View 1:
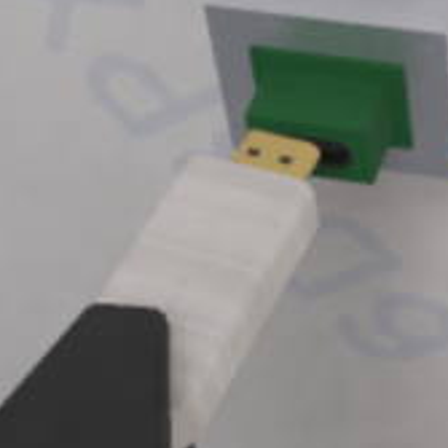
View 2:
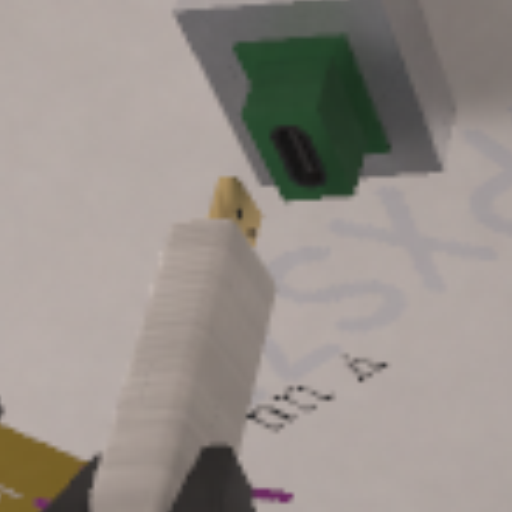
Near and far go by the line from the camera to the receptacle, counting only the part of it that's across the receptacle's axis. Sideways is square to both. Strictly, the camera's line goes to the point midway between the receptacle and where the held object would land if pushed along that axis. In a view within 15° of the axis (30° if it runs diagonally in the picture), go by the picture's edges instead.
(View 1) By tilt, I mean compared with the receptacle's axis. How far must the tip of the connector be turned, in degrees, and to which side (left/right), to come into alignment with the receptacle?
6.3 degrees, left
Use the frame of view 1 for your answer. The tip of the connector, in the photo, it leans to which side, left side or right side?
right
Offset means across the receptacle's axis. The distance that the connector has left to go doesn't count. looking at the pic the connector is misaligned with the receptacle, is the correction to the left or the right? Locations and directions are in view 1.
to the right
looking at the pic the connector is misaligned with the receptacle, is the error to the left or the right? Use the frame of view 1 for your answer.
to the left
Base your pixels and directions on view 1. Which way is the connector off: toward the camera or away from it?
Toward the camera, 5 mm.
